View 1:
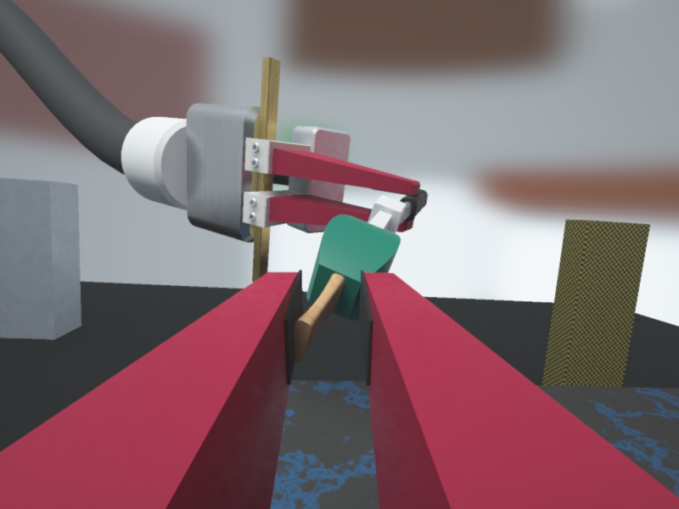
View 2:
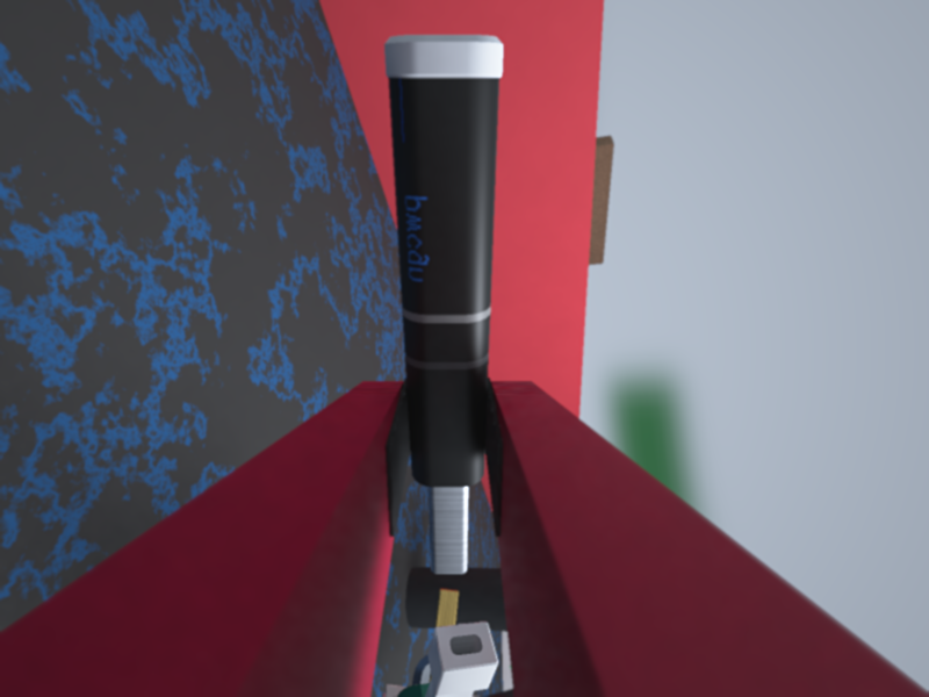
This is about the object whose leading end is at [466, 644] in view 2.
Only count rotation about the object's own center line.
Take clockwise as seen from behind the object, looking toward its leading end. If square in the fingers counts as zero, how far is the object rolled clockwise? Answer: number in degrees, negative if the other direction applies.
15.1

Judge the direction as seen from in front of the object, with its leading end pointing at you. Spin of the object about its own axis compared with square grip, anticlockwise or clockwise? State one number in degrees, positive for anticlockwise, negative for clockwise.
15.1

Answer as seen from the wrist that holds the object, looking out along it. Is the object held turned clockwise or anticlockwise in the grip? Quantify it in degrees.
15.1° clockwise
